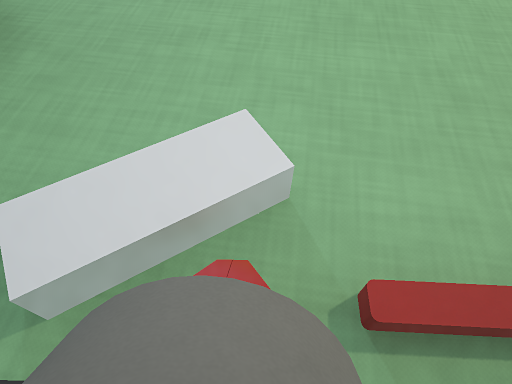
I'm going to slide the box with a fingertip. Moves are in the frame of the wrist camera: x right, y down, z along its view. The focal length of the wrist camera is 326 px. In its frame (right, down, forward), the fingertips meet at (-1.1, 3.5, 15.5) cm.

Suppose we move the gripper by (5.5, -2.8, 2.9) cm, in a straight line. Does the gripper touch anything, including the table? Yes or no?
No

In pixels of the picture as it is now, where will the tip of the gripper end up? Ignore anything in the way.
(333, 203)

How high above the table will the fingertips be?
1.5 cm
